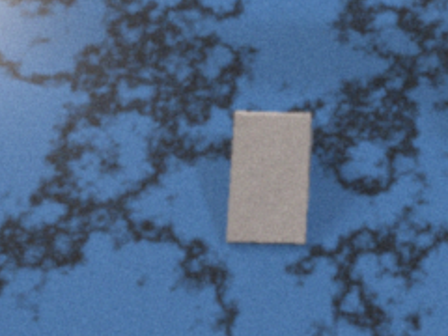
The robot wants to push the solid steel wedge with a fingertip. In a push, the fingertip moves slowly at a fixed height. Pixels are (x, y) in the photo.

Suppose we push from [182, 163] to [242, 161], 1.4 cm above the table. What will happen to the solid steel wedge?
It slides along with almost no turn.
